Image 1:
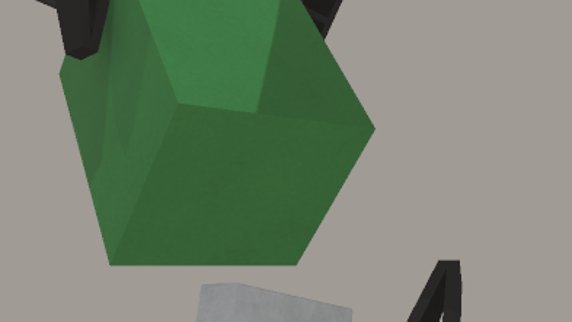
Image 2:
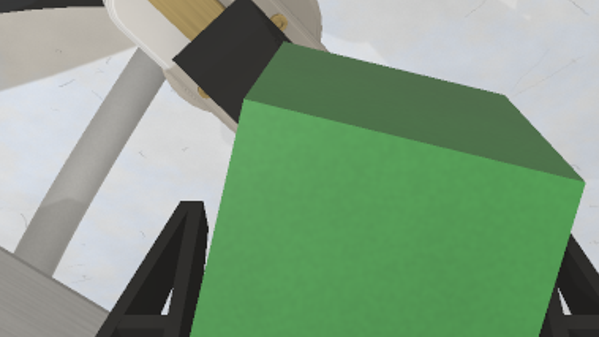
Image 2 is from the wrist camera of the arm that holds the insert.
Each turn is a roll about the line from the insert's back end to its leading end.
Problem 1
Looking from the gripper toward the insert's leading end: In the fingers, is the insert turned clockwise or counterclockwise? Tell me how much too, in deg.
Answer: Clockwise, 15°
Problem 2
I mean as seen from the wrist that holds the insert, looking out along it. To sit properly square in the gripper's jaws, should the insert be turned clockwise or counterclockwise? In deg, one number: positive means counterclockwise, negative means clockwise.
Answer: 15
